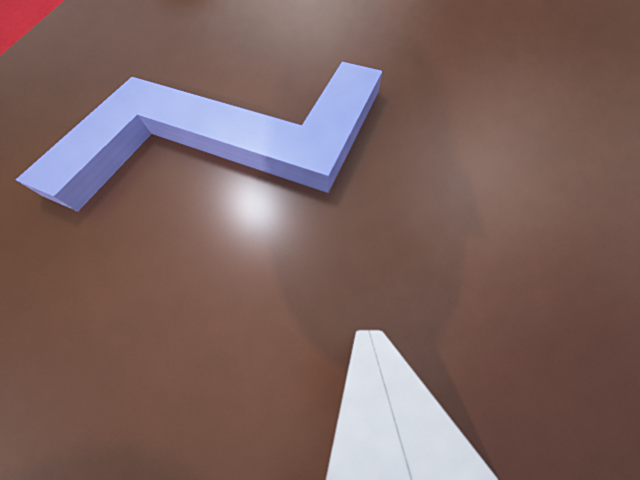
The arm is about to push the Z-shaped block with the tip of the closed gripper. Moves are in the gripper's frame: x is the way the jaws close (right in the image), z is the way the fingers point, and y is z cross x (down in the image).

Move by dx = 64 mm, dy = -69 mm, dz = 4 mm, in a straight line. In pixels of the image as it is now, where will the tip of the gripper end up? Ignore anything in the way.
(581, 130)

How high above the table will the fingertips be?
48 mm

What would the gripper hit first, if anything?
Nothing
